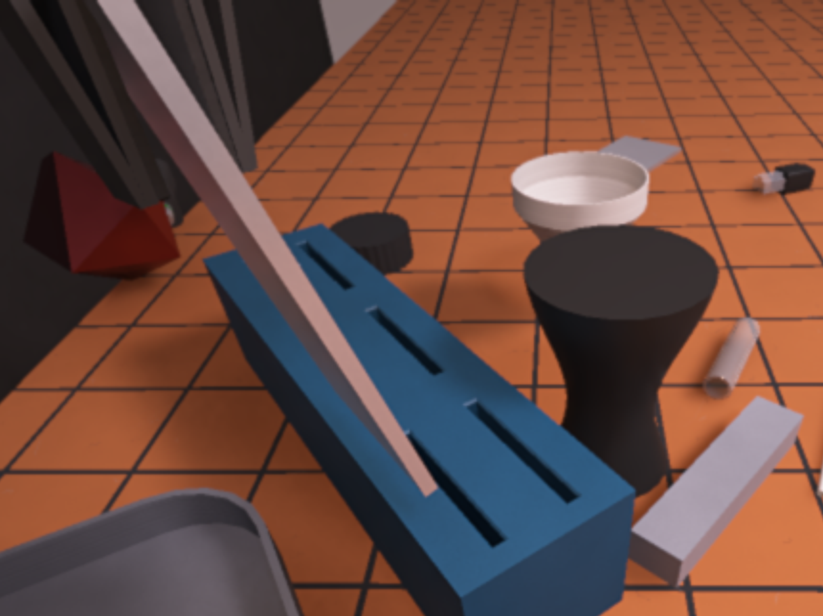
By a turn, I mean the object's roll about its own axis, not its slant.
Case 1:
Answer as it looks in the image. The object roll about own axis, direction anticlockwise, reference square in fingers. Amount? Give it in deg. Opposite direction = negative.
-18
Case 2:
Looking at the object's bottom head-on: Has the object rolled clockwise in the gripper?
No
